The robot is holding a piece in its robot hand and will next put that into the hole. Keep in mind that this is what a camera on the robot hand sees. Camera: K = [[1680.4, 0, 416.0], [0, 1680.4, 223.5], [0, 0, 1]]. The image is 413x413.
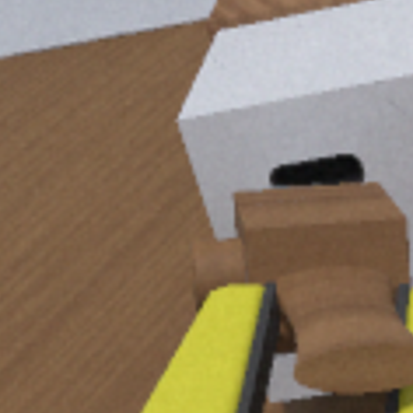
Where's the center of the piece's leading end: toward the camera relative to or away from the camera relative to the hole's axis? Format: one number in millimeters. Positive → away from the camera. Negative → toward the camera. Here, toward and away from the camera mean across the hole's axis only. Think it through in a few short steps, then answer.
Leading end at [286, 195], hole at [317, 176]
Gap along the axis ≈ 4.7 mm
Pushed straight in, it lands at [291, 176]
Its miss has a component of 7.0 px away from the camera
Scale that way ≈ 7.83 px/mm
Offset = 7.0 / 7.83 = 0.9 mm
So: 0.9
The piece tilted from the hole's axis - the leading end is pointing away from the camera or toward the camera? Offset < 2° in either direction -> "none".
away
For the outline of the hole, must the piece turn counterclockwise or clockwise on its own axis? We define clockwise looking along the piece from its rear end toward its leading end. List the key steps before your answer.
Across its leading end, its midline runs from [248, 198] to [323, 193]
Matched to the hole, that would run from [249, 206] to [322, 185]
So it's rolled about 12° clockwise
So: counterclockwise
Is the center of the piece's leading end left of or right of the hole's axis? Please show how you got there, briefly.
Leading end at [286, 195], hole at [317, 176]
Gap along the axis ≈ 4.7 mm
Pushed straight in, it lands at [291, 176]
Its miss has a component of 24.3 px left
Scale that way ≈ 8.85 px/mm
Offset = 24.3 / 8.85 = 2.7 mm
So: left
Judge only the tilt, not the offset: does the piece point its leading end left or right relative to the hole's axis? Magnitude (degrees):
left, 8°
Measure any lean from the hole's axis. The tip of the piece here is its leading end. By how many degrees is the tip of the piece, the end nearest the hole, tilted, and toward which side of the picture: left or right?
8° to the left
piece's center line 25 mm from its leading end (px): [309, 245]
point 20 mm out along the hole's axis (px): [293, 263]
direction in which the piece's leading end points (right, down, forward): [-0.17, -0.21, 0.96]
